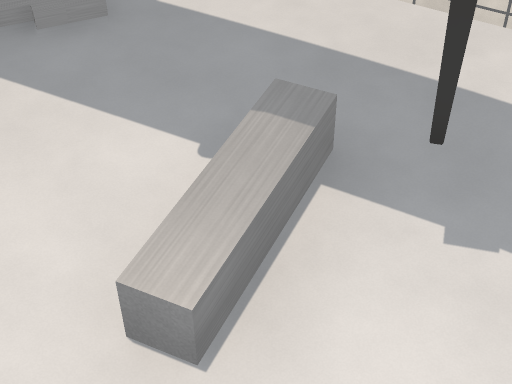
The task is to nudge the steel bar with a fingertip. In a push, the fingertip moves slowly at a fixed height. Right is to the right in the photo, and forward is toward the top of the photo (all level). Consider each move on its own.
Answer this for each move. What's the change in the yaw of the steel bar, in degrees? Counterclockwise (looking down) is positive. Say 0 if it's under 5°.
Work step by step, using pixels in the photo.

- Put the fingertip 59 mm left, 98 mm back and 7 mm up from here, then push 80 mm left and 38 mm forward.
Center of mass: [241, 204]
Path: [309, 312] to [81, 230]
Looking along the push, its line passes 44 mm left of the center of mass.
Pushing on the left turns it clockwise.
Answer: -42

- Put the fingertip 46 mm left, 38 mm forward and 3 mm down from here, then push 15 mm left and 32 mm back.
Center of mass: [241, 204]
Path: [322, 92] to [291, 136]
The line of the push goes through the center of mass.
That leaves almost no lever to turn it.
Answer: 0

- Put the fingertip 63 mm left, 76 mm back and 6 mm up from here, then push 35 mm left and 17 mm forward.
Center of mass: [241, 204]
Path: [293, 264] to [195, 231]
Looking along the push, its line passes 25 mm left of the center of mass.
Pushing on the left turns it clockwise.
Answer: -19
